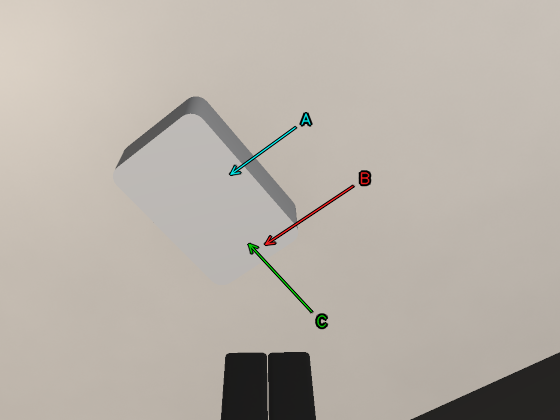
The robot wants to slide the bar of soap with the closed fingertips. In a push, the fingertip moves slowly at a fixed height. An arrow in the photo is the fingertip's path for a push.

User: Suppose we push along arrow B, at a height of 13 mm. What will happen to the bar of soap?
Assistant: It slides, and turns clockwise by about 25° (seen from above).
